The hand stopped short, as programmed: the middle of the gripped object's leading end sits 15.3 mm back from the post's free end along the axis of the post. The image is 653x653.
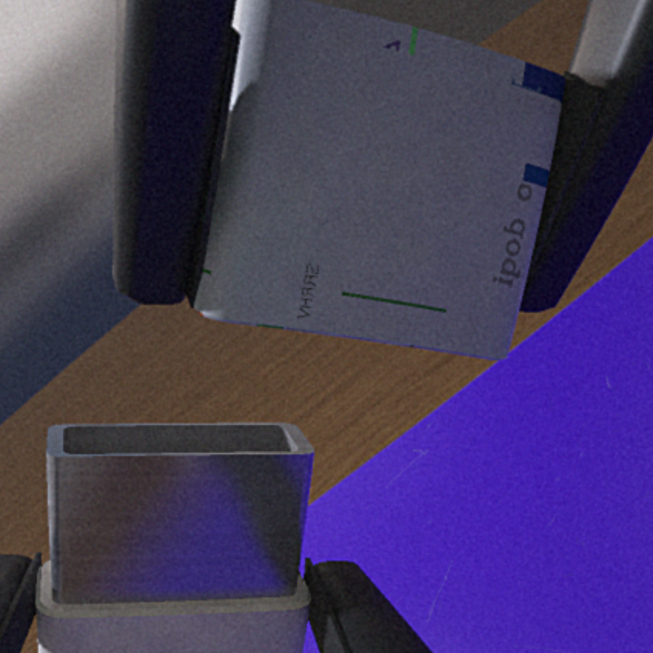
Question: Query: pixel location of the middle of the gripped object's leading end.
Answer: (349, 324)

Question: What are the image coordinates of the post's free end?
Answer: (179, 438)

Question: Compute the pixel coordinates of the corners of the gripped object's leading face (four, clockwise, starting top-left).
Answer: (180, 290), (460, 330), (517, 365), (200, 320)

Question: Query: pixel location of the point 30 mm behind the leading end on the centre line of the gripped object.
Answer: (400, 39)

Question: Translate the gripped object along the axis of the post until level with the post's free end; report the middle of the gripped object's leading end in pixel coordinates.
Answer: (333, 460)

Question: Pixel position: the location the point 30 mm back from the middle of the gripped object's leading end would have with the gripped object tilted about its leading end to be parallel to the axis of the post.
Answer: (372, 34)

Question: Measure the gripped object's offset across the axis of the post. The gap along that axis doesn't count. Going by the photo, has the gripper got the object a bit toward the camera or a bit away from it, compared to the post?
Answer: A bit toward the camera, 2.3 mm.

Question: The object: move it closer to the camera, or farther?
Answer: Farther

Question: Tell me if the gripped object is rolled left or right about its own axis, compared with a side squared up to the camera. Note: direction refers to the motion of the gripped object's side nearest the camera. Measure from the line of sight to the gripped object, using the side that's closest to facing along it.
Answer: Right

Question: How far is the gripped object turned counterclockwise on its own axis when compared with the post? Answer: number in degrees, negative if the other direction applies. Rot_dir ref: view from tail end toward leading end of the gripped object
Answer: 0.1

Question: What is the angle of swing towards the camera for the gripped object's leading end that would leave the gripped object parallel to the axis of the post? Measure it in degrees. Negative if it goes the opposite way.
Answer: -1.2

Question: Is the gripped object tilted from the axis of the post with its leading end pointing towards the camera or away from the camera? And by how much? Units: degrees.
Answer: Towards, 1.2°

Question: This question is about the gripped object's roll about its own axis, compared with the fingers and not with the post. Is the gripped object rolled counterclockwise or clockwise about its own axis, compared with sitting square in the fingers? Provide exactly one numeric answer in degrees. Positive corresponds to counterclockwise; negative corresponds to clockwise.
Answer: -4.9

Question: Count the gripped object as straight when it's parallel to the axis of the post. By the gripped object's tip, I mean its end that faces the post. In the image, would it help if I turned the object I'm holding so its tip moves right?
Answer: Yes

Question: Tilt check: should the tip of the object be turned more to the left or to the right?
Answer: right

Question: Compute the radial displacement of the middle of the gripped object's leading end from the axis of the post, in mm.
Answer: 17.5 mm
